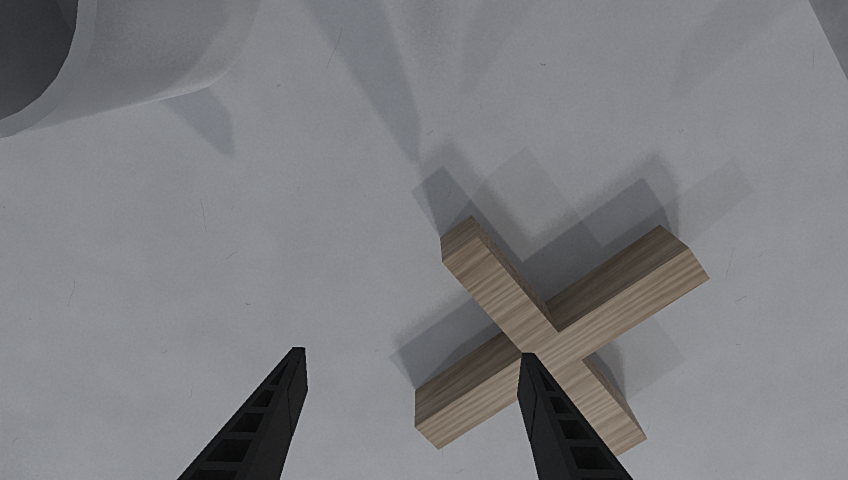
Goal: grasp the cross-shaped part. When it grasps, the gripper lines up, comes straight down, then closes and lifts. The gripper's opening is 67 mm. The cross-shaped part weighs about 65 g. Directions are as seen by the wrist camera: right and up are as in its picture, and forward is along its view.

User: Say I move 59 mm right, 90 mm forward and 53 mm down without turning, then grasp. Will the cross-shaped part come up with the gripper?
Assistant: No

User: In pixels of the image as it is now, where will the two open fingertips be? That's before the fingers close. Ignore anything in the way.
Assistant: (468, 430) and (603, 433)

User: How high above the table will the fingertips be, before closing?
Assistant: 8 mm

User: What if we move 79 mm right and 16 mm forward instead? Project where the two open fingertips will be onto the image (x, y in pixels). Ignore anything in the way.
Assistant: (545, 357) and (737, 362)

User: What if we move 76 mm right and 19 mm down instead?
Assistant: (548, 428) and (759, 433)

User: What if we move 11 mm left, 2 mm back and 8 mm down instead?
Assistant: (270, 397) and (486, 401)
